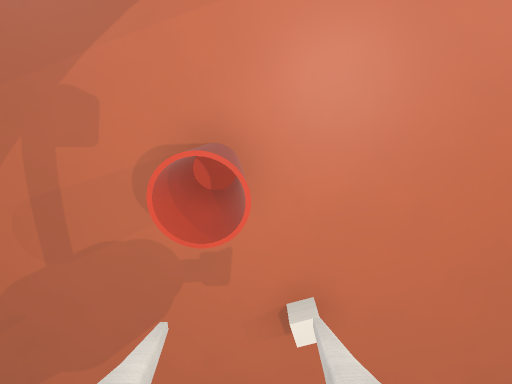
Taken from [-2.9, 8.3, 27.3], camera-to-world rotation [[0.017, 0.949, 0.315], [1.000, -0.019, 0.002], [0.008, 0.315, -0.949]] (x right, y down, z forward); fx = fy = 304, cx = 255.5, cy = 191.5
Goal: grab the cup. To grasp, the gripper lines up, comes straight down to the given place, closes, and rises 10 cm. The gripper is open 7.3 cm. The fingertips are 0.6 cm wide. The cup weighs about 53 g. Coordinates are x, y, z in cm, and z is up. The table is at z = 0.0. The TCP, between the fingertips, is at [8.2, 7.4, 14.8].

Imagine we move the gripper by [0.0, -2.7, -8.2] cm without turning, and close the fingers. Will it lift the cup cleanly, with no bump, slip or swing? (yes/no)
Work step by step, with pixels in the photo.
Open fingertips: [161, 246] and [257, 244]
Their height above the table: 6.6 cm
Way in: clear.
Between the pads: nothing. They close 0.7 cm to the side of it.
Answer: no

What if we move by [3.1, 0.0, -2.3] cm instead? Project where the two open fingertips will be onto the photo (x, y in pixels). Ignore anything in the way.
[183, 338] and [303, 334]

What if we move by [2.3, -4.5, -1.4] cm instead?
[99, 341] and [227, 338]
